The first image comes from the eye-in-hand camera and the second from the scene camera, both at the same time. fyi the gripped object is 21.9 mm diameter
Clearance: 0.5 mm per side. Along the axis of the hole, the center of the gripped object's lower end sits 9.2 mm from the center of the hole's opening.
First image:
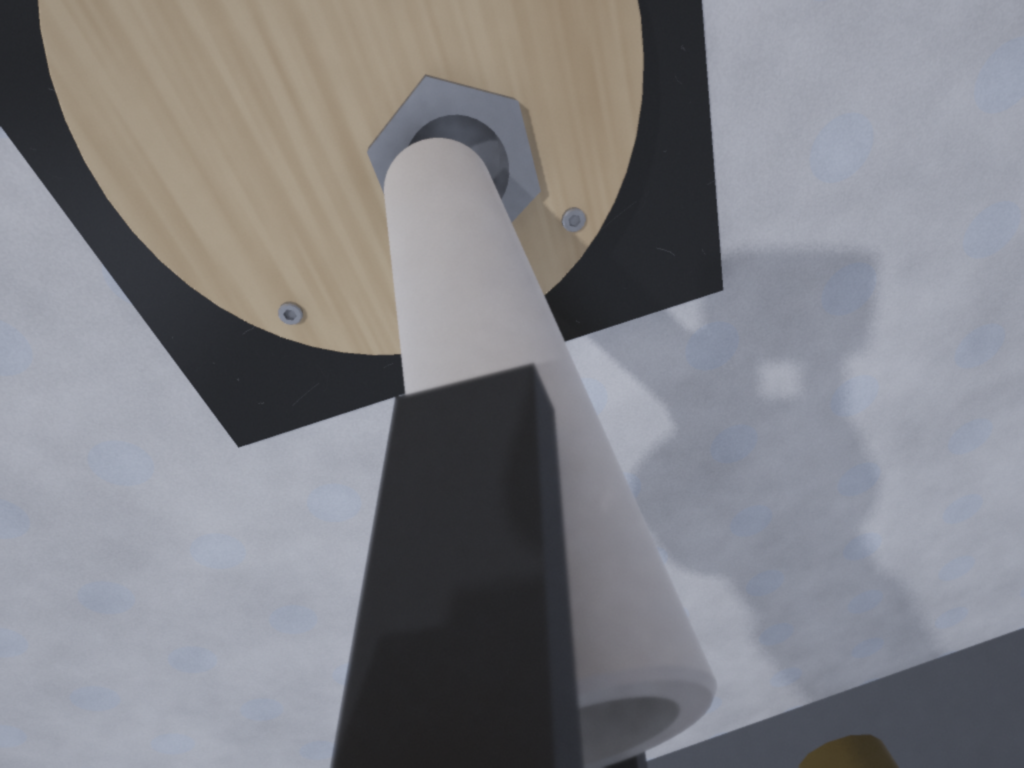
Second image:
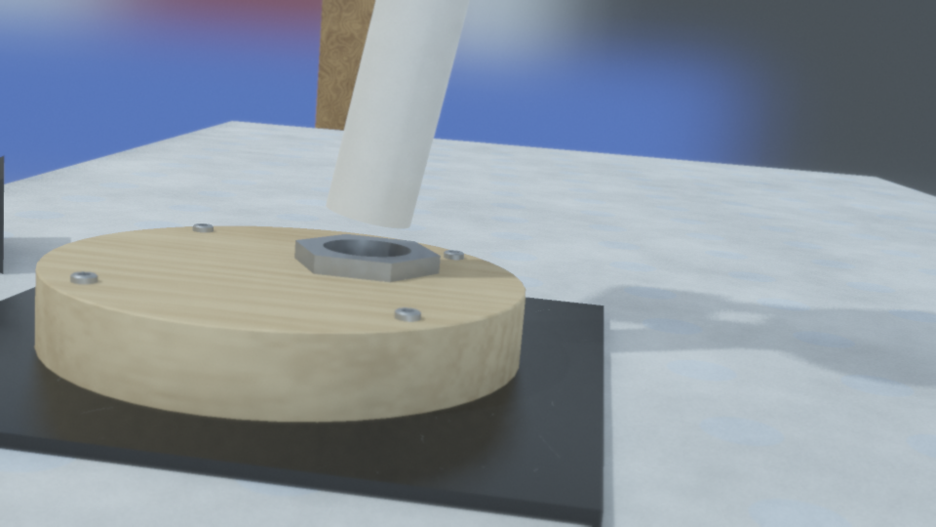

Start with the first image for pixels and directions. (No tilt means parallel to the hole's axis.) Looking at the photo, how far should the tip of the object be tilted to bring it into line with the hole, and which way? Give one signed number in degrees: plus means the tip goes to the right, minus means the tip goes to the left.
3.4°

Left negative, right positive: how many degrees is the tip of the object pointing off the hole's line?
-3.4°

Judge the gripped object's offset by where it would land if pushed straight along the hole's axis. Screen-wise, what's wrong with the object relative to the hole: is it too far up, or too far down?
It's too far down on the screen.

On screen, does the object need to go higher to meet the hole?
Yes

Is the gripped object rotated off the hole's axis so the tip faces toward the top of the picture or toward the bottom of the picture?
Up

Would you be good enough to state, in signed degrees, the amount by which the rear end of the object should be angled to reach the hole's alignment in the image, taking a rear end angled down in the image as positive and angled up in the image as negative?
-9.6°
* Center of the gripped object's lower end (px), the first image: (438, 193)
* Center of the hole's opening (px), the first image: (457, 172)
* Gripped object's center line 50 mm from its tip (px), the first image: (479, 343)
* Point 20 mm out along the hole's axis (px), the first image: (464, 196)
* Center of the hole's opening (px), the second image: (367, 247)
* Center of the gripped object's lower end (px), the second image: (368, 215)
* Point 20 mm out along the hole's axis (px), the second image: (372, 170)
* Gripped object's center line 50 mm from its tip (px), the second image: (418, 19)
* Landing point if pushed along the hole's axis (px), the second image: (365, 251)
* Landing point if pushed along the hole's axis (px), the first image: (437, 182)

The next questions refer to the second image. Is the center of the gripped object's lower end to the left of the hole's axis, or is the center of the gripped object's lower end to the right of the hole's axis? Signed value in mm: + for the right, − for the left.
-0.4

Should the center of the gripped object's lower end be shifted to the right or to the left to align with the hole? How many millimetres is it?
Right, 0.4 mm
